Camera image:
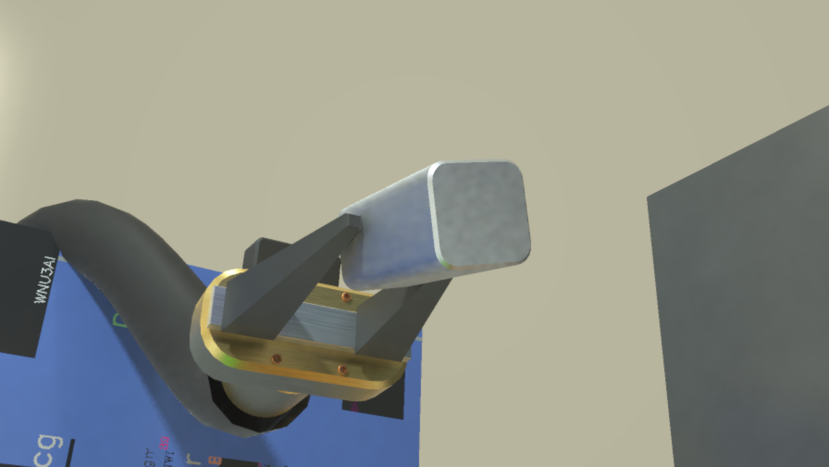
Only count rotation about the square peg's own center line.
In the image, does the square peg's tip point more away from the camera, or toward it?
toward
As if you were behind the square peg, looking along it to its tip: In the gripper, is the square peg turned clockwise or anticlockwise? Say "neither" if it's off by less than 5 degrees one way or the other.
clockwise
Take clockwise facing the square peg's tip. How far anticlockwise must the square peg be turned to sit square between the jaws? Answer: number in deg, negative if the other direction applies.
-16
